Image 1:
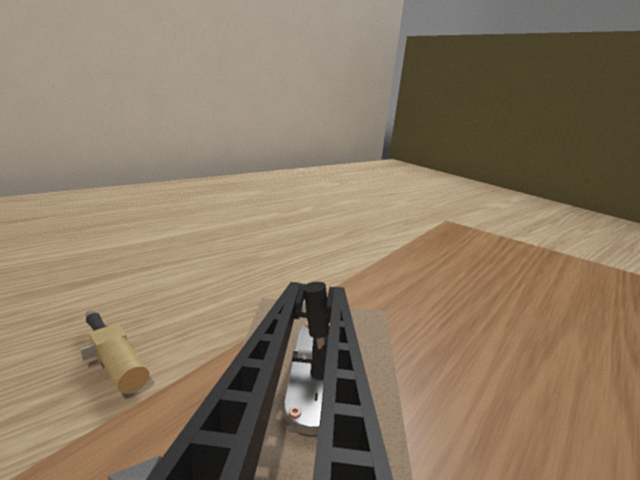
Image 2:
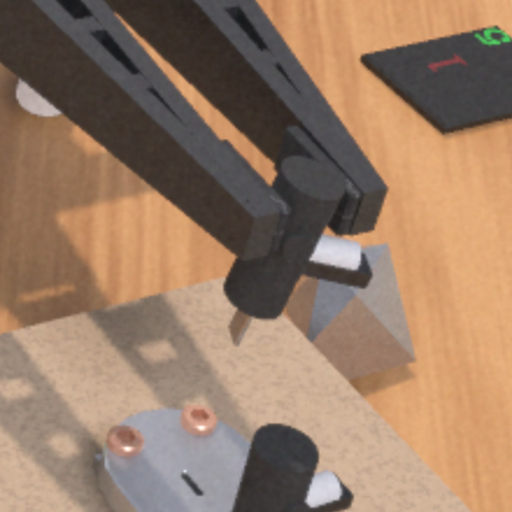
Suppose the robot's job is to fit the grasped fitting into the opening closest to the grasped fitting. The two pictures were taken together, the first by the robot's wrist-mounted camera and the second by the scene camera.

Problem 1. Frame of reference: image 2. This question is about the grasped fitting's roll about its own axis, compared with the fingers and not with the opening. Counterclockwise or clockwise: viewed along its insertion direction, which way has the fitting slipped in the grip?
It has slipped clockwise in the grip.
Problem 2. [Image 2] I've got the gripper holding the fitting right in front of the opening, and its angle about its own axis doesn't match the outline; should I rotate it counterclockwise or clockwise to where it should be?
Rotate it 24° counterclockwise.
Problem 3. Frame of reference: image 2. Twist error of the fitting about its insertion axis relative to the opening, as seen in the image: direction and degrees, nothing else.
clockwise 24°
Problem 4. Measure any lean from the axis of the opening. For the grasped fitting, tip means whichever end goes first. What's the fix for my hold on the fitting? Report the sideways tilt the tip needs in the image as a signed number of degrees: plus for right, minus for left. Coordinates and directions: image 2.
9°
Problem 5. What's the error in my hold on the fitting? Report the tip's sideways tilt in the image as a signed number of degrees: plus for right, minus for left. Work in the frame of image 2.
-9°
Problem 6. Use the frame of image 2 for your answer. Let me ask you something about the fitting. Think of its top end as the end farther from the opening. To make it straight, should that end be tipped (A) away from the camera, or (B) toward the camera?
B
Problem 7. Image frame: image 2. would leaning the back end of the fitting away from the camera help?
no
